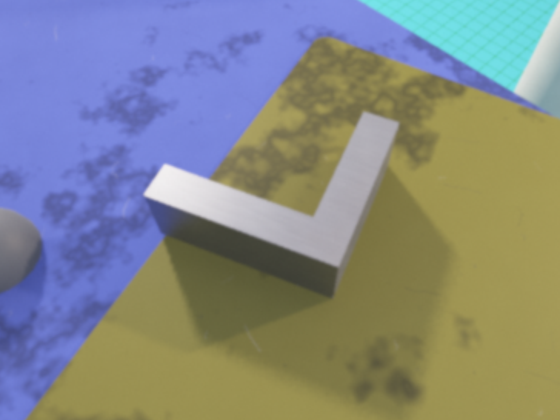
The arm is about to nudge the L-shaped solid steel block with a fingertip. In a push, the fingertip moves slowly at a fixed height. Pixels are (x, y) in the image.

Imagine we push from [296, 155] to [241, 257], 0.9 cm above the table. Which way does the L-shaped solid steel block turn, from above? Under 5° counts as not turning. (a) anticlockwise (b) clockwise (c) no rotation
a
